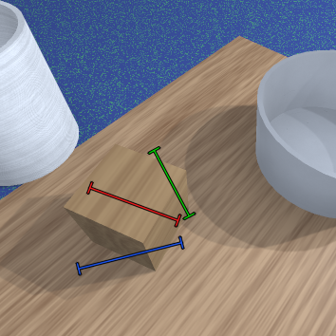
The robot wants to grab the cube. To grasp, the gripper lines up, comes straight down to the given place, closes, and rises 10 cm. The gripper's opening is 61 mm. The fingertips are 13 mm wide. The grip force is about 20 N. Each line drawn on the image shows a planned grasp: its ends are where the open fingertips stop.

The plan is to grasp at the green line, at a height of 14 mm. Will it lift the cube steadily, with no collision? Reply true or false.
false
